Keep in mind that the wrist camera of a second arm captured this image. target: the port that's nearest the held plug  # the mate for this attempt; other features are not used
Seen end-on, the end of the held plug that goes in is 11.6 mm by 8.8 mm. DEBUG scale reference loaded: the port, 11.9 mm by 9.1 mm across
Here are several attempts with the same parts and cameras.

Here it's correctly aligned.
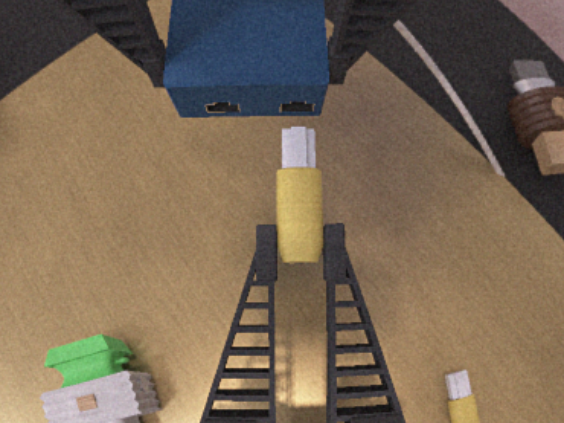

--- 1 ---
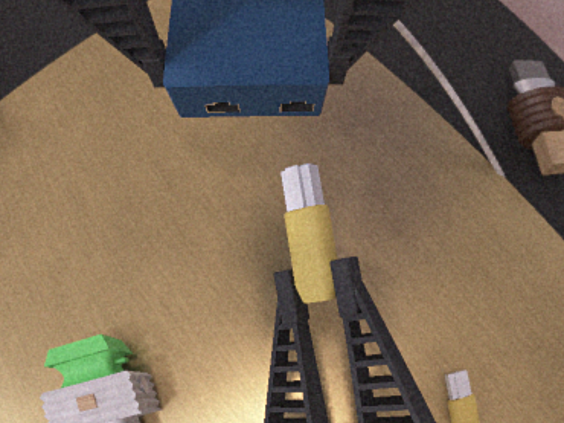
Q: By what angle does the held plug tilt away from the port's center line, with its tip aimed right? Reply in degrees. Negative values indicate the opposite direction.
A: -8

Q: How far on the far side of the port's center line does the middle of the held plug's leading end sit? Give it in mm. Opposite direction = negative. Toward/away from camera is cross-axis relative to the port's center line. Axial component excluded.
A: 0

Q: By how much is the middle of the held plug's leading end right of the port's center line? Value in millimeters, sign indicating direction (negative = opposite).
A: 0

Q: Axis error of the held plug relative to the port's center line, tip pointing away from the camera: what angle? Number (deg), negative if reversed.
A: -3

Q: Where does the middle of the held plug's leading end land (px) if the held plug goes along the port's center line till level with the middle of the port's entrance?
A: [297, 107]
